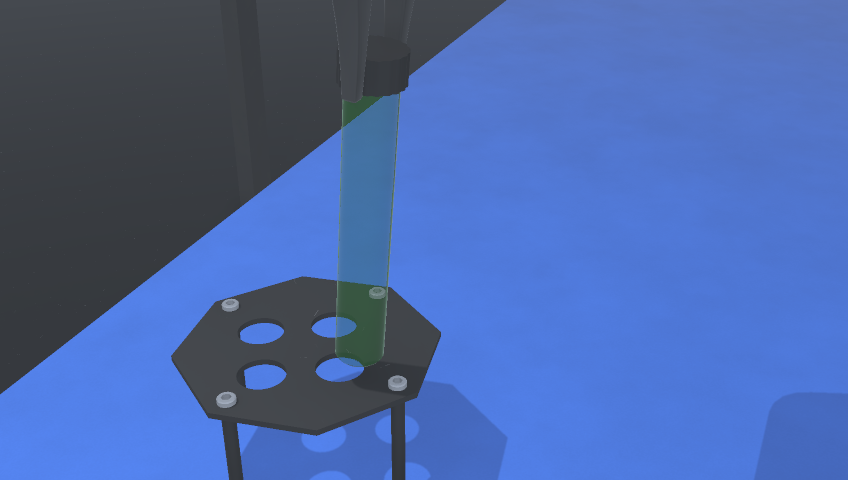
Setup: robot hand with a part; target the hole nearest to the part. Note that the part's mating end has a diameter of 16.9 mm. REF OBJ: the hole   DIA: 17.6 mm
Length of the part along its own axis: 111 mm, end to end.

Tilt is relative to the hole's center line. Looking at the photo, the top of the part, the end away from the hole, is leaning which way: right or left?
right

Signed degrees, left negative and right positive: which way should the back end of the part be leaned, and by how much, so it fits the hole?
-3.7°

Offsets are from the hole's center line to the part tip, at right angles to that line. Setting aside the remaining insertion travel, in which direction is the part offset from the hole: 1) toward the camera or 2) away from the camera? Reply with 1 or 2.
1

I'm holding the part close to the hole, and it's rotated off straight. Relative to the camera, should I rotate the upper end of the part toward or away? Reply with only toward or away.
away

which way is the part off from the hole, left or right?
right
